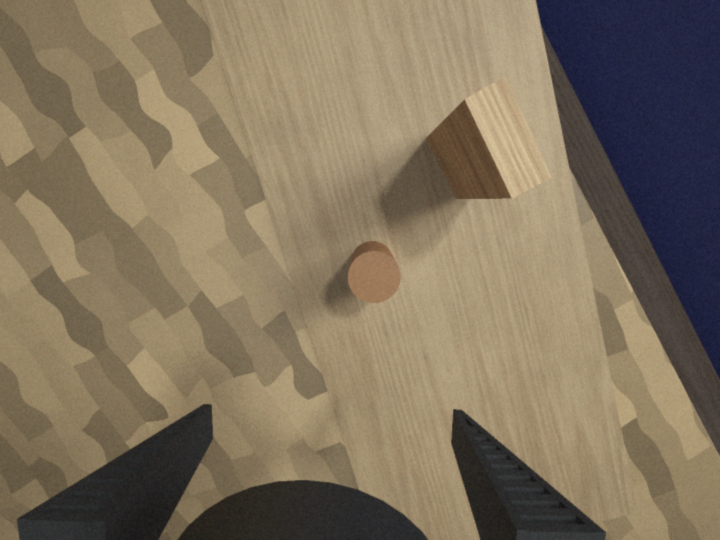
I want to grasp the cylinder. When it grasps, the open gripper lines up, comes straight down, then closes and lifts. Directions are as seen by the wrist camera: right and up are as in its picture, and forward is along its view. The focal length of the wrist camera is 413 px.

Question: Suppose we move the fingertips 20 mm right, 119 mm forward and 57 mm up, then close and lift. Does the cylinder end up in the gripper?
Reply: Yes.

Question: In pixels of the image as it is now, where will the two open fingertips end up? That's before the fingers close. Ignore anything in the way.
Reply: (308, 266) and (441, 269)

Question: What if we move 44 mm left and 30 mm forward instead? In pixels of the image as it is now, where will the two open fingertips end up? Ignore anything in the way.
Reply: (136, 395) and (334, 399)

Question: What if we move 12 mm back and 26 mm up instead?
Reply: (199, 354) and (460, 359)

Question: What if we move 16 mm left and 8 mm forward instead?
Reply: (178, 412) and (405, 417)

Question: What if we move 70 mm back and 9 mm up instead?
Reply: (81, 506) and (534, 516)

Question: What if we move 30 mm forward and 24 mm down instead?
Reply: (237, 450) and (436, 454)

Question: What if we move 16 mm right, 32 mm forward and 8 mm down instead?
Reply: (274, 413) and (471, 417)

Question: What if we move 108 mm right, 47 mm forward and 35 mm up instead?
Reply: (476, 310) and (658, 314)

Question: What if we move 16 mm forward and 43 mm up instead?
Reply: (226, 298) and (443, 302)
